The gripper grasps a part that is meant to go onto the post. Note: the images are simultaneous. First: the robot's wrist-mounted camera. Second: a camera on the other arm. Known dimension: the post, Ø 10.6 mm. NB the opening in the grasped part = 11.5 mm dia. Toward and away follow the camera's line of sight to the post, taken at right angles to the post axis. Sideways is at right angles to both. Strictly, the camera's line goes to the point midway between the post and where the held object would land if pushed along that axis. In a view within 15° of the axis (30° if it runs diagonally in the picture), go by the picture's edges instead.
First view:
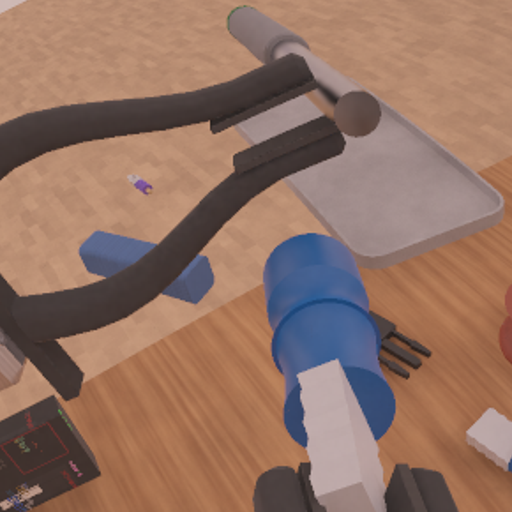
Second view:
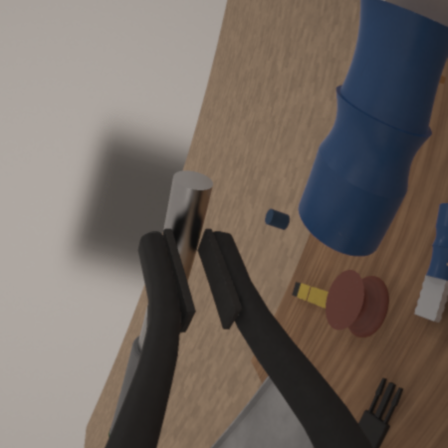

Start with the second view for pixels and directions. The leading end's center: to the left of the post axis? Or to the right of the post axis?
right

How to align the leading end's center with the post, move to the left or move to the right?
left

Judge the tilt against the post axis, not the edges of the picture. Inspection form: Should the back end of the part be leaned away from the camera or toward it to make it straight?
The back end should be leaned 7° away from the camera.

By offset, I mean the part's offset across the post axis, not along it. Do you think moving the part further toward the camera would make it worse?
Yes

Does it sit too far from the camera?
No.

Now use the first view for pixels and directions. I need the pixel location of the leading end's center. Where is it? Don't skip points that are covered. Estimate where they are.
(310, 275)

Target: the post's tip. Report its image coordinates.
(357, 114)

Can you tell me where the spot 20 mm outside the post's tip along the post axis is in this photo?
(389, 142)

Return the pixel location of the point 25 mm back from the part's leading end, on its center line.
(324, 335)

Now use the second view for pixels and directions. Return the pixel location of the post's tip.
(193, 179)

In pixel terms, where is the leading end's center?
(339, 223)

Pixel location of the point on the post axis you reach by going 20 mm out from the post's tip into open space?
(206, 105)

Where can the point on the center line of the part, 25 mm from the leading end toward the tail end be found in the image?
(379, 126)

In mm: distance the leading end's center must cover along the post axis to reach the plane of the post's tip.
4 mm

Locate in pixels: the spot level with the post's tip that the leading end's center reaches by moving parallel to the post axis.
(333, 238)

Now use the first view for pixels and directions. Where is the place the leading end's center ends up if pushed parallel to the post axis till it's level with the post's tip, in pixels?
(306, 267)

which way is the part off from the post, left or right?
left

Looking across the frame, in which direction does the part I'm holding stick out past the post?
To the left.
